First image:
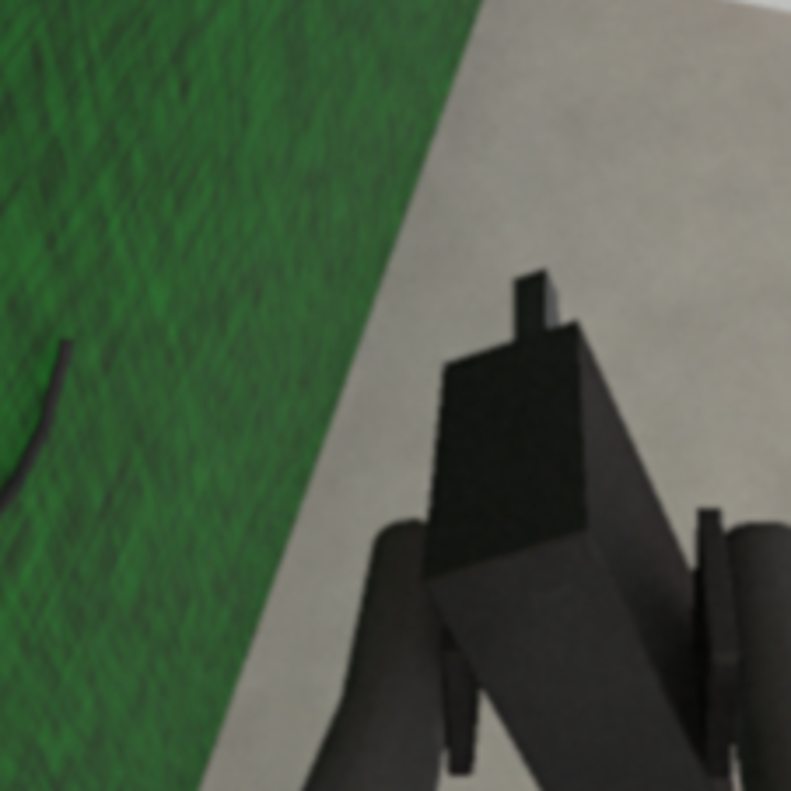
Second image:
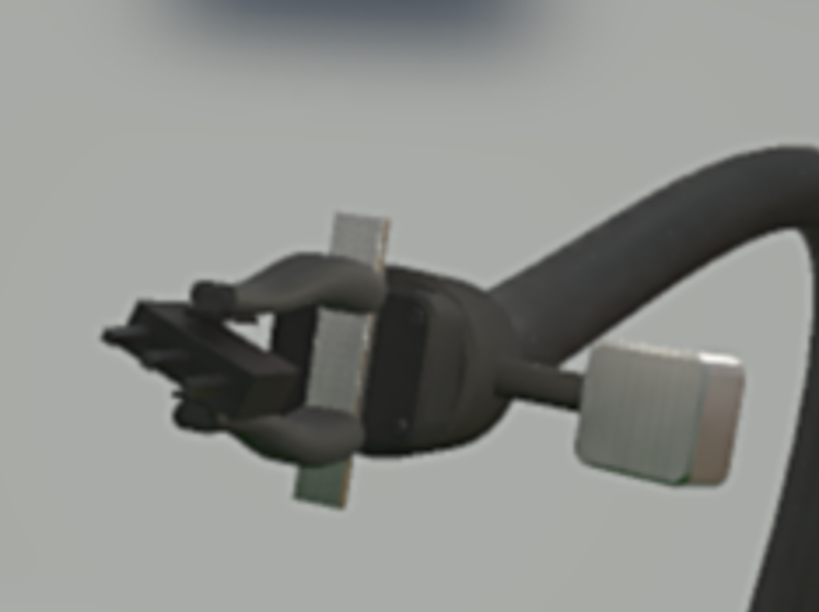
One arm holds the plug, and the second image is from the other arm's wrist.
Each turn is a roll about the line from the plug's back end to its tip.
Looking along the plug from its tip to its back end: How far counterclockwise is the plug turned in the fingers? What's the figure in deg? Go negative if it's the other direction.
-20.5
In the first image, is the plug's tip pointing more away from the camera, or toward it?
Away
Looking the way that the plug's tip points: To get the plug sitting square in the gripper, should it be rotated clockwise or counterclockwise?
Clockwise
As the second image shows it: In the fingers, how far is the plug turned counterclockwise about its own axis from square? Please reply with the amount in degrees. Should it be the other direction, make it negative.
-20.5
